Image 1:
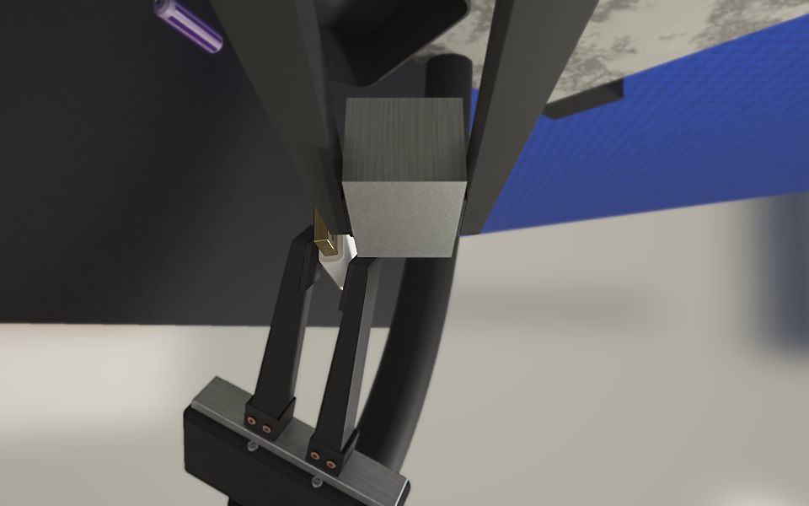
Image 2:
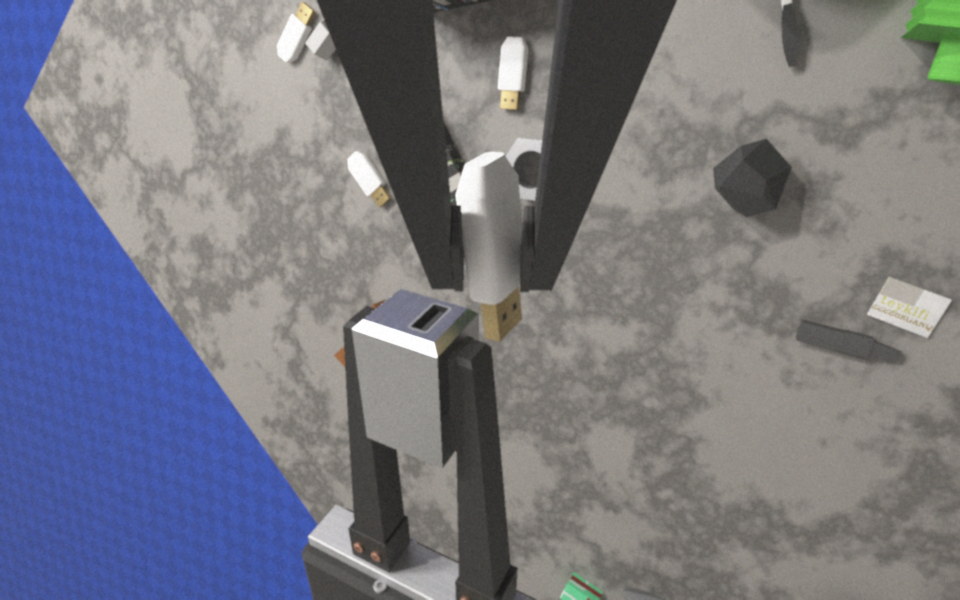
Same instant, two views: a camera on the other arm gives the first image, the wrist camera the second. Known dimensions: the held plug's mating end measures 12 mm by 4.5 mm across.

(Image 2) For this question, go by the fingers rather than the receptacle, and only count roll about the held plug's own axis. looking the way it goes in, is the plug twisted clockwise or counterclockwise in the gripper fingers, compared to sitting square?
clockwise
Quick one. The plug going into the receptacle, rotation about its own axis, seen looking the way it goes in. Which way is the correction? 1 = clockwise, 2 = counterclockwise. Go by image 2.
2
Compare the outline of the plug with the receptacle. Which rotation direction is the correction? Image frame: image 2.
Counterclockwise
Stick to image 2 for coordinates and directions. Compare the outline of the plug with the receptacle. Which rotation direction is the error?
Clockwise
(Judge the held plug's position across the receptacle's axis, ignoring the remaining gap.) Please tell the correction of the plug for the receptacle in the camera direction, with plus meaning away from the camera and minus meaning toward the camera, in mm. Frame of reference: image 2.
+9.0 mm
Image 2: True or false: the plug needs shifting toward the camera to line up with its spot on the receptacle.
False
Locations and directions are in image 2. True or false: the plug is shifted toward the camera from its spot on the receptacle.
True
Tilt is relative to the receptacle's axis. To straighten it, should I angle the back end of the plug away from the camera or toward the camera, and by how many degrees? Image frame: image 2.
Toward the camera, 4 degrees
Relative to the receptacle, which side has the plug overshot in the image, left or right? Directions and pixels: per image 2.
Right
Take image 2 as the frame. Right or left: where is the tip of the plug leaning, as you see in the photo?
right
